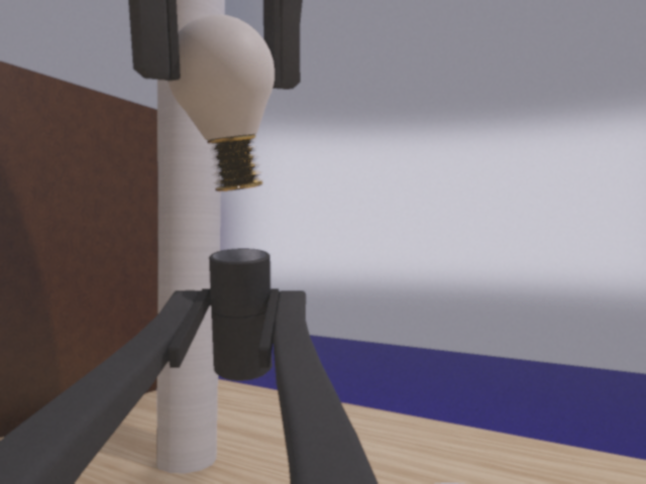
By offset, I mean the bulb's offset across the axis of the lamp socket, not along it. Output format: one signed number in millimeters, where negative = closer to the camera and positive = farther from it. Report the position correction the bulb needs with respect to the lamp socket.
-2.7
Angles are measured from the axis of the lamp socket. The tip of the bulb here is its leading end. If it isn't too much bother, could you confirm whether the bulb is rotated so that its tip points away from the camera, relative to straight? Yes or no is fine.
No
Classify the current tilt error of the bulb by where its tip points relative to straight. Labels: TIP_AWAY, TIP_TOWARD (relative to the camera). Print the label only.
TIP_TOWARD
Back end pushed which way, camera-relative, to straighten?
Toward the camera.
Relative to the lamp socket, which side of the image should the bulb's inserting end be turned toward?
Left
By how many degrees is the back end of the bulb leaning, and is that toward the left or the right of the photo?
7.4°, toward the left.
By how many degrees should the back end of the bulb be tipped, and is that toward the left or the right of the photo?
7.4°, toward the right.
